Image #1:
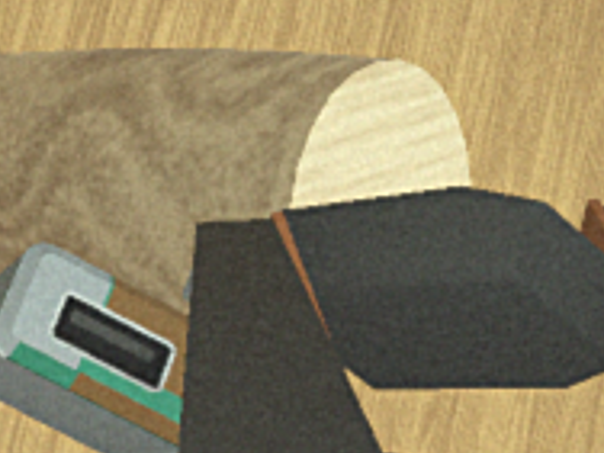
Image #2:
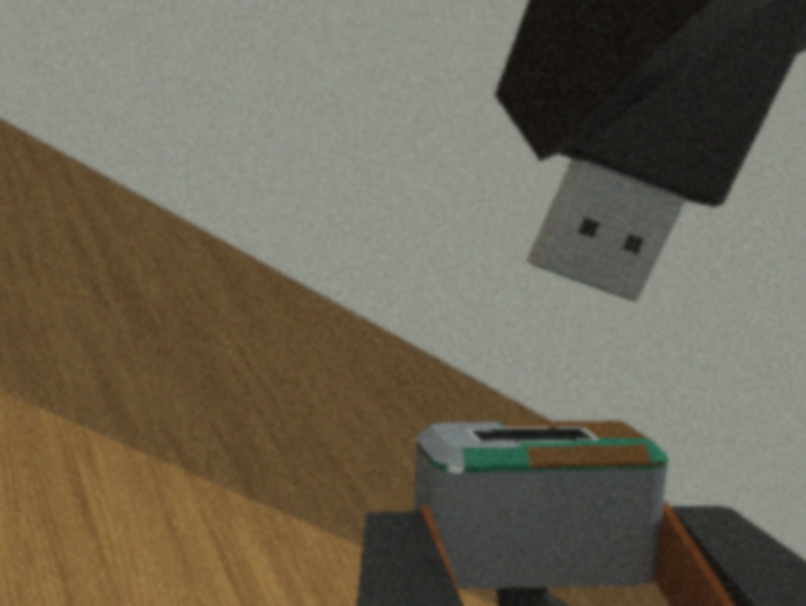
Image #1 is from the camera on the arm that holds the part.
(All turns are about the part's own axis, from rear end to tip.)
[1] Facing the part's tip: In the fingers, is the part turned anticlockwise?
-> Yes
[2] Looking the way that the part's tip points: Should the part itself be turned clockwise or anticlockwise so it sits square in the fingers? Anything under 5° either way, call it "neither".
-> Anticlockwise
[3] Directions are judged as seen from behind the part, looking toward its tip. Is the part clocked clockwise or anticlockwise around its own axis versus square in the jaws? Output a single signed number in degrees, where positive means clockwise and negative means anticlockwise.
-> +30
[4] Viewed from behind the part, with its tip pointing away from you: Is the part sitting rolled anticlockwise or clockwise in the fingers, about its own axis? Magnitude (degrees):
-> 30° clockwise
